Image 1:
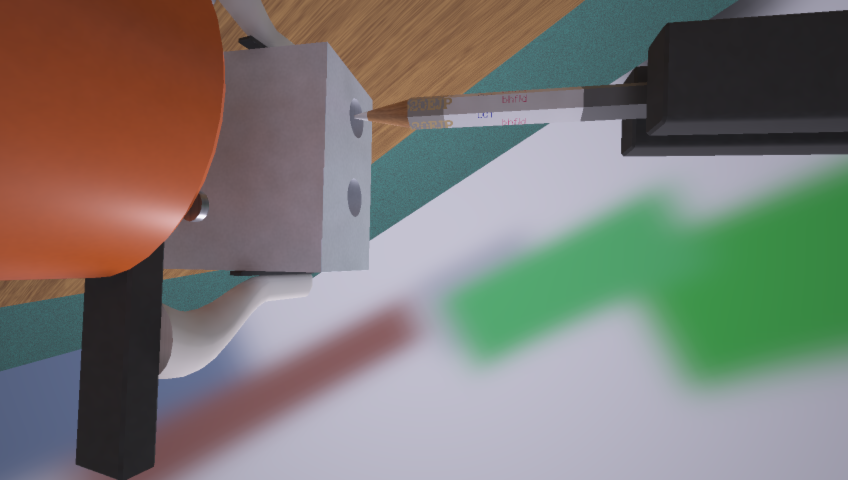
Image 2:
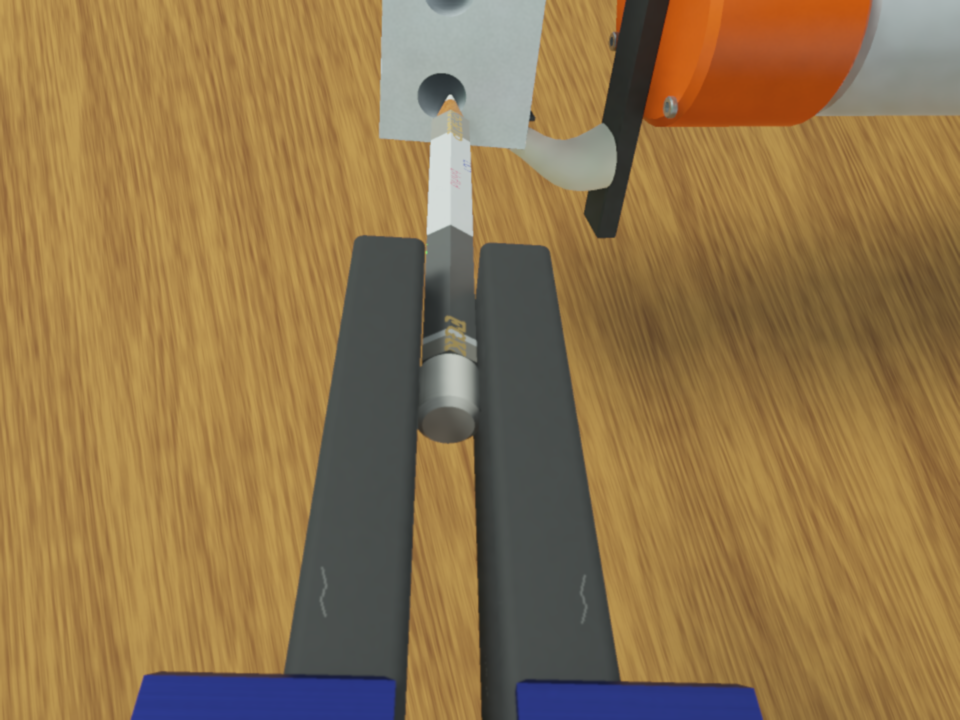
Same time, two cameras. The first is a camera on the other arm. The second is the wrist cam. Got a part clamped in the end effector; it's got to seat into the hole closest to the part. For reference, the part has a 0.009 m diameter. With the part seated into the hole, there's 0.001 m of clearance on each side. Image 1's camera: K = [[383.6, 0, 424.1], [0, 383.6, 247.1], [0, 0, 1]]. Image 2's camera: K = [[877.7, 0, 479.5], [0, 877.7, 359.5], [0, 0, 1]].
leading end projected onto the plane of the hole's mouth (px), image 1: (354, 116)
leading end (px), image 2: (450, 96)
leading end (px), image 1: (354, 116)
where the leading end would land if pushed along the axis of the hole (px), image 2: (450, 96)
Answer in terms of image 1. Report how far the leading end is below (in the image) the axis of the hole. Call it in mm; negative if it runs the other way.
-1
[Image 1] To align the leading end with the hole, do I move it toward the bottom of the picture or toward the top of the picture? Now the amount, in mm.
1 mm down
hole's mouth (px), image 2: (441, 96)
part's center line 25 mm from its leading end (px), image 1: (440, 112)
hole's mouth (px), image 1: (356, 118)
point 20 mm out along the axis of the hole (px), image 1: (423, 115)
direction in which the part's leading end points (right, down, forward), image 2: [-0.02, -0.65, 0.76]
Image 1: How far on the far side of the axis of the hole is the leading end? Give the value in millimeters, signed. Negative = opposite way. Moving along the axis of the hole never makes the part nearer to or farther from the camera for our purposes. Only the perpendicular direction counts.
-2
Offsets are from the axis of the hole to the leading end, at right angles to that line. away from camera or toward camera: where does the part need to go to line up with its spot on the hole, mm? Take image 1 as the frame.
away from camera, 2 mm
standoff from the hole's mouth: 0 mm
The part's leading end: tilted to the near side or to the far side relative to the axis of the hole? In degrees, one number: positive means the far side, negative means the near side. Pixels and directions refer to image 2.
0
